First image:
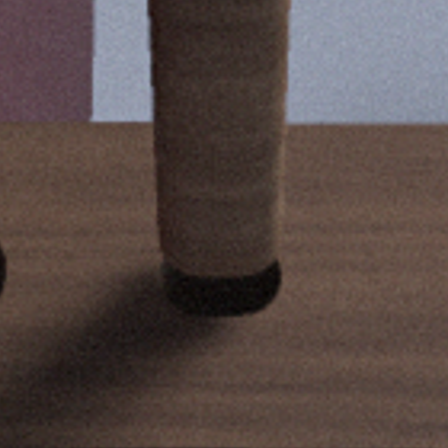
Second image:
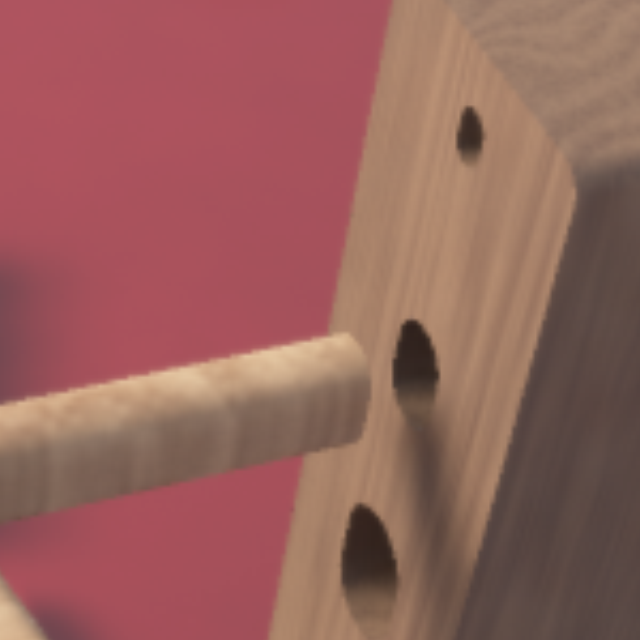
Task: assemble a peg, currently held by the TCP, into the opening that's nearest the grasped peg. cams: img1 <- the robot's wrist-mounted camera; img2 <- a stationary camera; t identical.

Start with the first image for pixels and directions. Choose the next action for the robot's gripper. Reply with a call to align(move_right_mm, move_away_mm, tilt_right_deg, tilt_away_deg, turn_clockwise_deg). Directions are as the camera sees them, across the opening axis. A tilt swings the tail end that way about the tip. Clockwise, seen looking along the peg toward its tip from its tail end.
align(0.0, -0.1, 0, 0, 0)
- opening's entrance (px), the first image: (219, 275)
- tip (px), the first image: (219, 236)
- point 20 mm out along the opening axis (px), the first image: (219, 160)
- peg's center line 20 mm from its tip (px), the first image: (219, 115)
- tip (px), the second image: (348, 388)
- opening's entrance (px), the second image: (414, 375)
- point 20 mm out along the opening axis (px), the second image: (221, 417)
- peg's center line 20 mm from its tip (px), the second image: (151, 431)
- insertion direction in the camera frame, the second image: [0.90, -0.21, 0.38]
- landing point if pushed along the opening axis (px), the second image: (414, 374)
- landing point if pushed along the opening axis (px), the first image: (219, 274)
